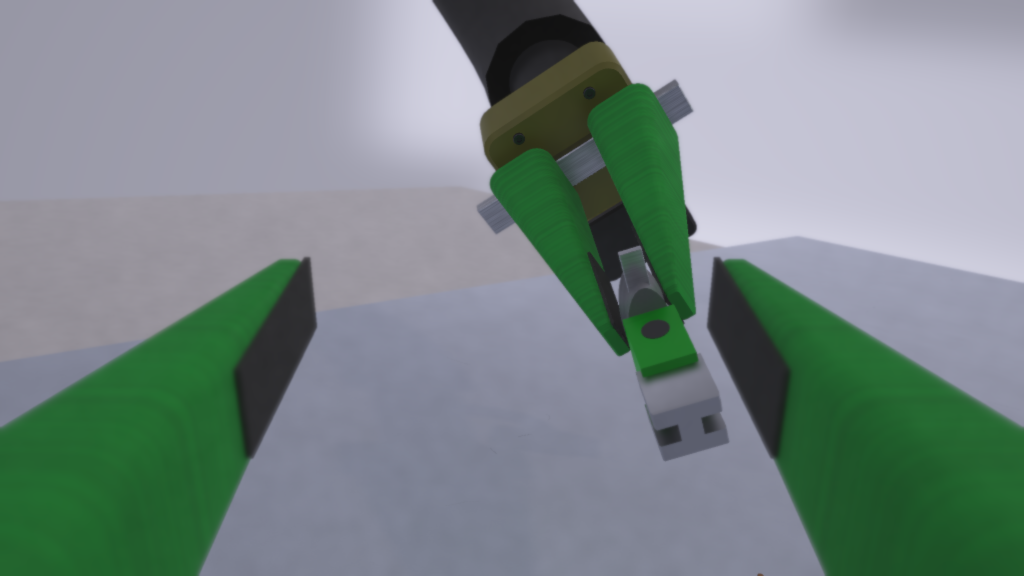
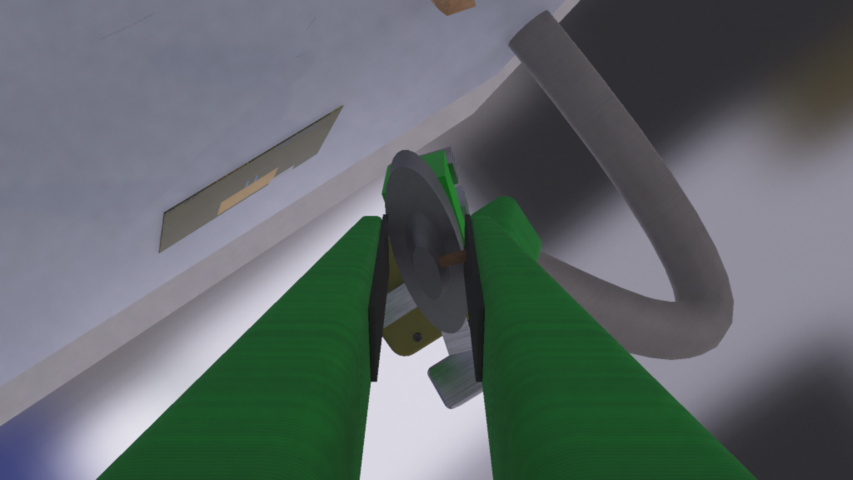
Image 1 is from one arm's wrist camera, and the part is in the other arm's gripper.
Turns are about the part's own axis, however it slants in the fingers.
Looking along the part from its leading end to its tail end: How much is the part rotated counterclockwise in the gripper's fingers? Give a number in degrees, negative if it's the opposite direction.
-17
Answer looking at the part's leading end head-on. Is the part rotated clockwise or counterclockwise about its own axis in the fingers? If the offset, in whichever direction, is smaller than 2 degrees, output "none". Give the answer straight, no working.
Clockwise
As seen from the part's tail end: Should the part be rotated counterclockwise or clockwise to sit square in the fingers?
Clockwise
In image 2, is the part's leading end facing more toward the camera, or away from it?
Away
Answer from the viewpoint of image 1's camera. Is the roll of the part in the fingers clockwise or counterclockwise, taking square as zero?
Clockwise
